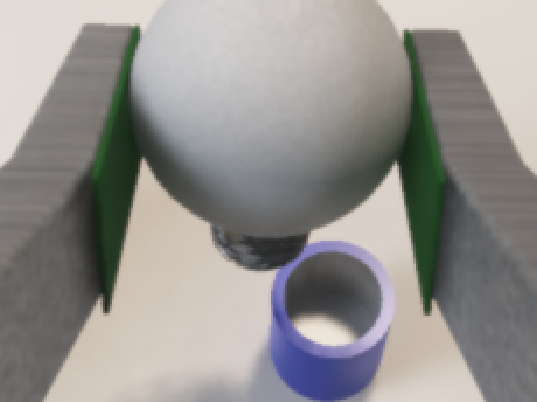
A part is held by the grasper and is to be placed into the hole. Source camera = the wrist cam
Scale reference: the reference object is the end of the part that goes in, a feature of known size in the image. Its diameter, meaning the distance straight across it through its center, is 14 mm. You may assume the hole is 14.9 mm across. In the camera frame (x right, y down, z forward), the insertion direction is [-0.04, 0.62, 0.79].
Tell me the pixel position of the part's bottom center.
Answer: (261, 227)

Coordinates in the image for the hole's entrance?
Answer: (332, 296)

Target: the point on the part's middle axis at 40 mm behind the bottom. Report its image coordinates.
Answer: (274, 52)

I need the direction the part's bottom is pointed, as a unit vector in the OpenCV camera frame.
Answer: [-0.08, 0.62, 0.78]

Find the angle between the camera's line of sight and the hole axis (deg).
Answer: 23.7 degrees

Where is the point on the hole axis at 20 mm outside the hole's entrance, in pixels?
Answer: (341, 235)

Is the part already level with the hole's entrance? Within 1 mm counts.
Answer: no

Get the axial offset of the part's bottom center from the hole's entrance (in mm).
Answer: 18 mm

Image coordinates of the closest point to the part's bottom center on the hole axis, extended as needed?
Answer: (340, 242)

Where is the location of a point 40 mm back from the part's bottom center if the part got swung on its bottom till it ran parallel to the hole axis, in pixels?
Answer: (261, 51)

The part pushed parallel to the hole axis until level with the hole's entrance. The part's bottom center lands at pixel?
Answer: (260, 283)

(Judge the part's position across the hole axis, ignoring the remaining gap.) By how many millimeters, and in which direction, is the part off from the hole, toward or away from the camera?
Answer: 1 mm away from the camera

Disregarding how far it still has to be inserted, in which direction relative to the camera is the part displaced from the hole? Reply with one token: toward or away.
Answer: away
